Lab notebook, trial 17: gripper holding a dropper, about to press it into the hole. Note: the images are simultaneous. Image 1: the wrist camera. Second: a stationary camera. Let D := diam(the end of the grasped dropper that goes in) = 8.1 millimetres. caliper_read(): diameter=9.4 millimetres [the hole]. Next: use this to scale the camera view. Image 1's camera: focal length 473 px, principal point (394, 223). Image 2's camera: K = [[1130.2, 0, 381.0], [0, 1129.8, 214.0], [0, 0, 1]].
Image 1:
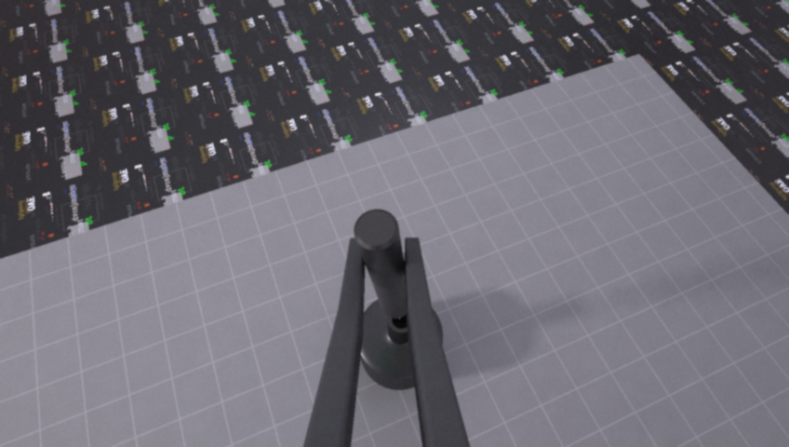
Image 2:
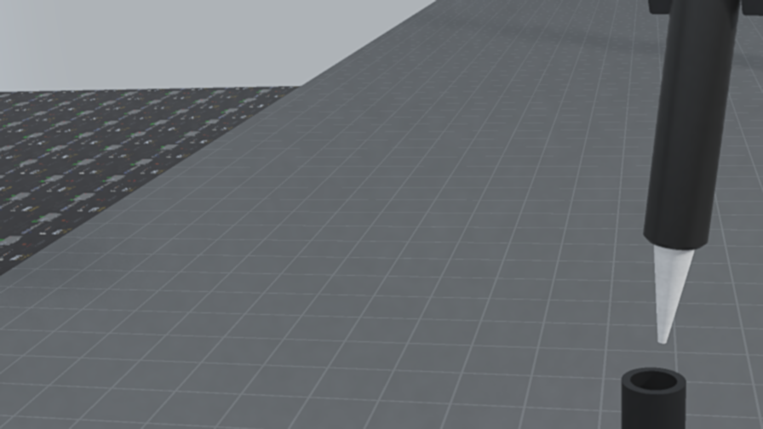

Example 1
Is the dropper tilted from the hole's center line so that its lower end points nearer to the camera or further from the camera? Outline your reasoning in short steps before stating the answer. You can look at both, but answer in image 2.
If it were straight, the dropper would be seen about 67° from end-on
It's seen about 69° from end-on
Its top leans 69 - 67 = 2° further from the camera, so its lower end points nearer to the camera
Final answer: Nearer
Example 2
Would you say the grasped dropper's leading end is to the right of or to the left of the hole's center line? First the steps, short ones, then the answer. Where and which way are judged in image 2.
Lower end at (662, 341), hole at (653, 380)
Gap along the axis ≈ 8.3 mm
Pushed straight in, it lands at (661, 379)
Its miss has a component of 8.0 px to the right
Scale that way ≈ 5.07 px/mm
Offset = 8.0 / 5.07 = 1.6 mm
Final answer: Right
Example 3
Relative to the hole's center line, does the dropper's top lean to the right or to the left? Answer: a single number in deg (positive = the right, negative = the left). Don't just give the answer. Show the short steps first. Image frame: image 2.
Lower end at (662, 341)
50 mm back along its center line: (693, 96)
If it were straight, that would be at (664, 96)
The difference has a component of 28.4 px to the right
At about 5.47 px/mm, that's 28.4 / 5.47 = 5.2 mm
Its top leans asin(5.2 / 50) = 6° that way, so its lower end points to the left
Final answer: 6
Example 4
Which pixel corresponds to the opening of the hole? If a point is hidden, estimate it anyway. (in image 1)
(401, 319)
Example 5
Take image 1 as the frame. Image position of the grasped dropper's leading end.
(399, 316)
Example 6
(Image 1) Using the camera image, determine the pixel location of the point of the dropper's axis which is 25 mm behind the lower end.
(395, 301)
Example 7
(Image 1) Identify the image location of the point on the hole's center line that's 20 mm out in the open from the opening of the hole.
(402, 305)
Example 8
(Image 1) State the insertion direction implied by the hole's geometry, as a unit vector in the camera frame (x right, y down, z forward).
[-0.01, 0.48, 0.88]
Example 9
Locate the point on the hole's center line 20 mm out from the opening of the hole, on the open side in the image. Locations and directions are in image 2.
(654, 288)
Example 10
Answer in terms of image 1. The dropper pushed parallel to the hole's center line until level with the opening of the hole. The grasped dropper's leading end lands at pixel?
(398, 321)
